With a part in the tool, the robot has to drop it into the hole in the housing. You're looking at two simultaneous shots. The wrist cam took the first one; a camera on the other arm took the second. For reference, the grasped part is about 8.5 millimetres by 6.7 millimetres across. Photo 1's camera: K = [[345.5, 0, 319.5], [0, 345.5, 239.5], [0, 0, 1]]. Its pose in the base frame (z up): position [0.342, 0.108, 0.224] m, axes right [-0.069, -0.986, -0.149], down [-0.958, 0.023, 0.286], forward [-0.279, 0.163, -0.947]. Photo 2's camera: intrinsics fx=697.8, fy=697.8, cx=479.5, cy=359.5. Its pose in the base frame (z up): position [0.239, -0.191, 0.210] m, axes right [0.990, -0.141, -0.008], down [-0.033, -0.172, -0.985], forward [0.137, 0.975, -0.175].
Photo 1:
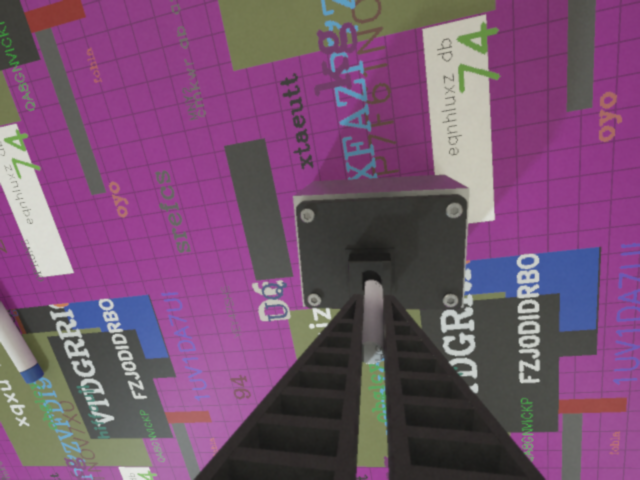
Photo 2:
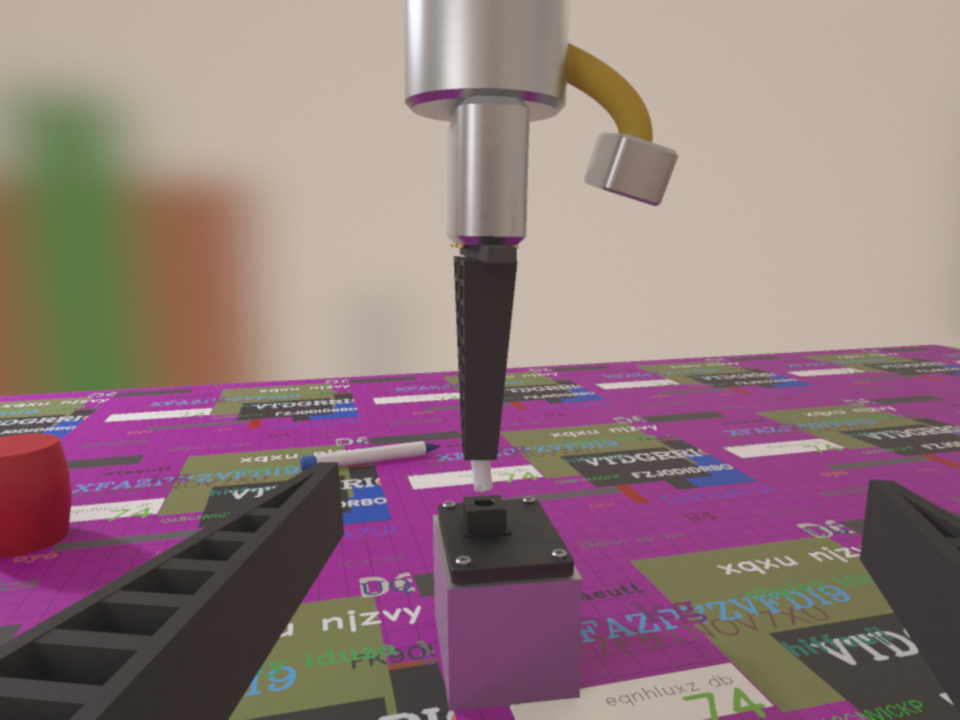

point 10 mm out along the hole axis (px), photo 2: (484, 481)
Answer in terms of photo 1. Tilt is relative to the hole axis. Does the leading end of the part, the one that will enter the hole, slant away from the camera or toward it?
toward
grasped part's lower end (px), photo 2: (483, 488)
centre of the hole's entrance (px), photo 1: (369, 281)
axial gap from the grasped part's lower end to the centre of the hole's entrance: 6.8 mm
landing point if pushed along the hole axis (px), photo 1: (371, 282)
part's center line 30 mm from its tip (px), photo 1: (370, 336)
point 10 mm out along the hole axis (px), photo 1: (369, 291)
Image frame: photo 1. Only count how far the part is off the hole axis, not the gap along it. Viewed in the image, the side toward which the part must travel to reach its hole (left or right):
Left
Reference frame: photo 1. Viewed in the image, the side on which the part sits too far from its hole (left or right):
Right
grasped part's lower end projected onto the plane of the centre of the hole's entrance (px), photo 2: (483, 503)
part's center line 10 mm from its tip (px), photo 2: (481, 468)
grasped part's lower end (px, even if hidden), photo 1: (371, 288)
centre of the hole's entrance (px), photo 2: (484, 502)
